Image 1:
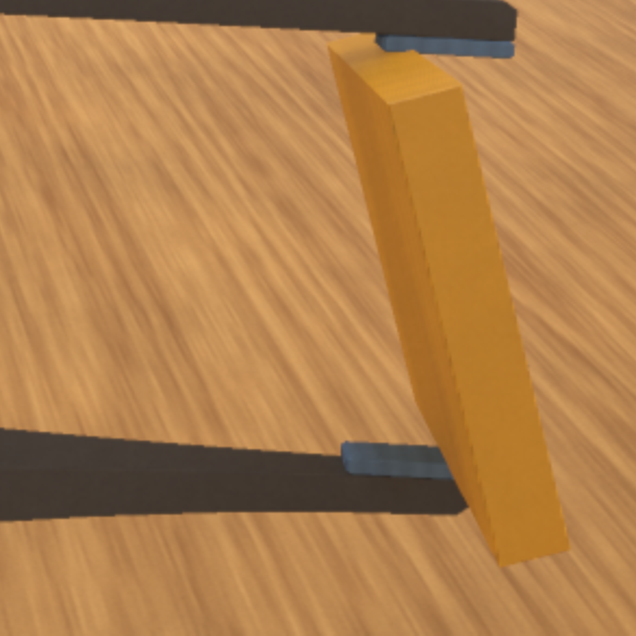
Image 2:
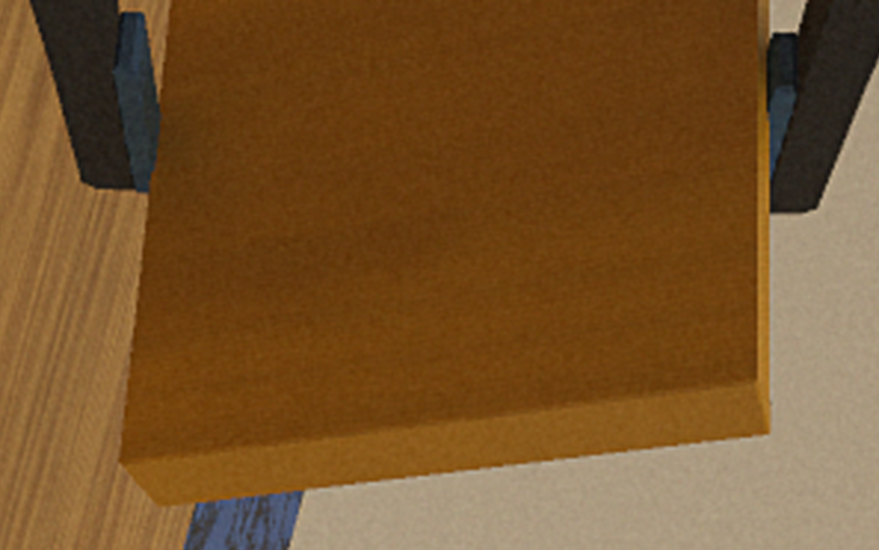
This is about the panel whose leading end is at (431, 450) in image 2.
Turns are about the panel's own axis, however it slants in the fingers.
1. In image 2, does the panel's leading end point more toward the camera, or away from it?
toward
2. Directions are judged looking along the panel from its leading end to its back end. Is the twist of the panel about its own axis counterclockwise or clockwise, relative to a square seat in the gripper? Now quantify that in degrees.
counterclockwise, 18°
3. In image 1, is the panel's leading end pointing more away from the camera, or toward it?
toward
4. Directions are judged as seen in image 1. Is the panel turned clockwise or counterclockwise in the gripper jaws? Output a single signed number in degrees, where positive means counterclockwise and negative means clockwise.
18
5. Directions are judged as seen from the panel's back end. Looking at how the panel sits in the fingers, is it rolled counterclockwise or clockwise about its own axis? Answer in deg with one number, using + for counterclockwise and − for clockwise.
-18
